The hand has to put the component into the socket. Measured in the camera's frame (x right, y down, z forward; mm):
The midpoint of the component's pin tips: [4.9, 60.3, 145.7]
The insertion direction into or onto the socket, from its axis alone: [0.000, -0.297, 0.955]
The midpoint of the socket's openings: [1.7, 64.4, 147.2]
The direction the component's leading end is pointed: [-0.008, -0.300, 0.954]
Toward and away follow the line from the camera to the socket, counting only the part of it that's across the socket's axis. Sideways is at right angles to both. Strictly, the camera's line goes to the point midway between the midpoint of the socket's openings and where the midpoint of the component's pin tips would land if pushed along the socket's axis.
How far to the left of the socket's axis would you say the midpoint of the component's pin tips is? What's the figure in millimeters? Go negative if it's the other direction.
-3
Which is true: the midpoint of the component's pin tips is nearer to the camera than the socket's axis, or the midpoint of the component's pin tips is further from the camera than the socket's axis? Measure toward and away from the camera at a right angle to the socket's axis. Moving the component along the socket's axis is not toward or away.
Nearer
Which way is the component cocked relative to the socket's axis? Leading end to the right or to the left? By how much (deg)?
0°
